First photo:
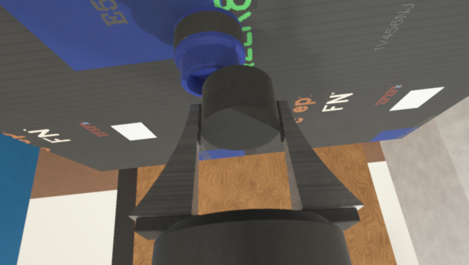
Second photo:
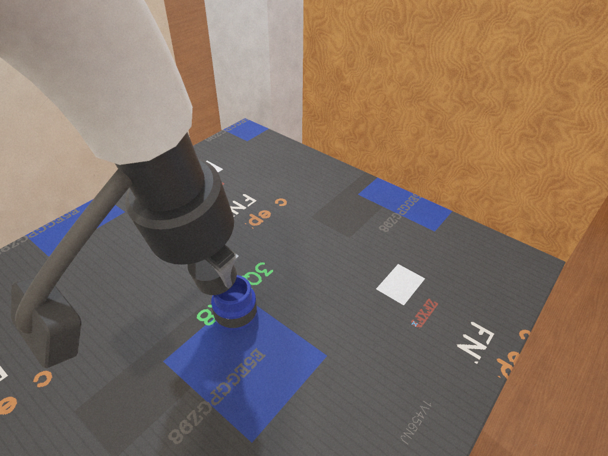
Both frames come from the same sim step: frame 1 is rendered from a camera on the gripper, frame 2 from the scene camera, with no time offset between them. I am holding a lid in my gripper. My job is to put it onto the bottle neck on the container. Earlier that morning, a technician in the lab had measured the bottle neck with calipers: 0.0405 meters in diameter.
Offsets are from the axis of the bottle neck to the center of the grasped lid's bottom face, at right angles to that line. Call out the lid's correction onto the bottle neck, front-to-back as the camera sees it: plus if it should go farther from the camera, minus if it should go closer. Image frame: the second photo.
-10 mm
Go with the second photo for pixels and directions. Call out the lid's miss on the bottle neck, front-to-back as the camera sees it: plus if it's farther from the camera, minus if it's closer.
+10 mm
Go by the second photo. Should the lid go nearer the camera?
Yes
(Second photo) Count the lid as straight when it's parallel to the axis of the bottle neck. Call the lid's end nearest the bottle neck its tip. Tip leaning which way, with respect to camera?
Away from the camera.
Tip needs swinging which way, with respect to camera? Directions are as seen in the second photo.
Toward the camera.
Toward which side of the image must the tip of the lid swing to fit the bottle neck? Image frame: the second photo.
Left
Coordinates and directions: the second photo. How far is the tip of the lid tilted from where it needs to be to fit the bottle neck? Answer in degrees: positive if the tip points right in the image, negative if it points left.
+8°
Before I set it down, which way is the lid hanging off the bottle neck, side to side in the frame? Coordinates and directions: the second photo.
Left
